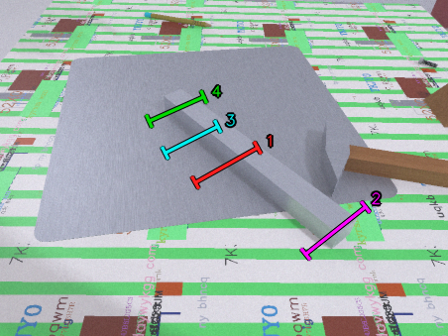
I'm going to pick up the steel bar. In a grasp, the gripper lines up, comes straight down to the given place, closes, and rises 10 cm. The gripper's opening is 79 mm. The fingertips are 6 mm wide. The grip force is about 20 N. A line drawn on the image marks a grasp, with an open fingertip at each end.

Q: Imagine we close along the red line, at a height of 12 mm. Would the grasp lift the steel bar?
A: Yes.
